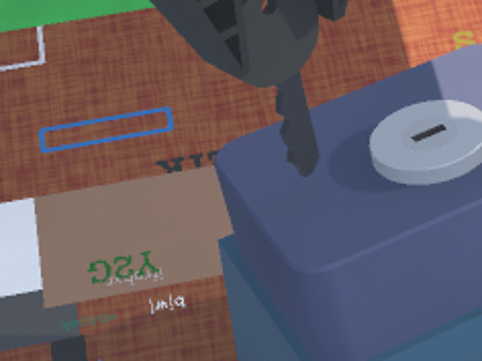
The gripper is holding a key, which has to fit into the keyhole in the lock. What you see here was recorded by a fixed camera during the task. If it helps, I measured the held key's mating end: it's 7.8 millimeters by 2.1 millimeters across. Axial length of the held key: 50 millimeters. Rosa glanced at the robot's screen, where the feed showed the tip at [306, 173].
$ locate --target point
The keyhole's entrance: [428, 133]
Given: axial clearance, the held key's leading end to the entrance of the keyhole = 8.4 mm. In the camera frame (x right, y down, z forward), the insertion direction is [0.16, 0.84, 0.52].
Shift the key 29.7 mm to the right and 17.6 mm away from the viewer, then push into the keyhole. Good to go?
No. Roll the key 17 degrees clockwise, as seen from its back end. Then make that move, and guide it straight in.
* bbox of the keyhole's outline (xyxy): [410, 124, 447, 142]
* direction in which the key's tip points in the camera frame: [0.14, 0.83, 0.54]
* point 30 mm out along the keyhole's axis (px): [406, 25]
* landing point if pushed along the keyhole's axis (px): [313, 203]
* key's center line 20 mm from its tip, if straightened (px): [287, 99]
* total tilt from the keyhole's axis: 2 degrees
